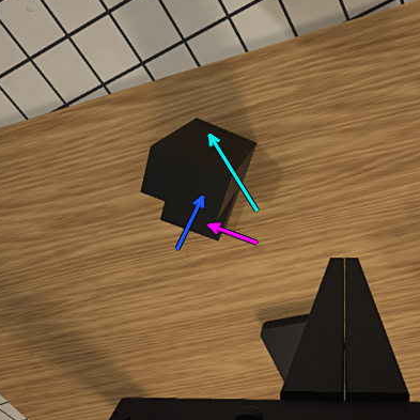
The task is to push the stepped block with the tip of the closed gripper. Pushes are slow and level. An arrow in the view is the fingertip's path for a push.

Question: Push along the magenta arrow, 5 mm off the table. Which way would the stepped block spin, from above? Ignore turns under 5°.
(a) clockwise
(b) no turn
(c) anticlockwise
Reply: a

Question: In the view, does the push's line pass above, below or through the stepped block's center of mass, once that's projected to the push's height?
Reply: Below it

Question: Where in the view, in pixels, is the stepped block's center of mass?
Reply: (204, 177)
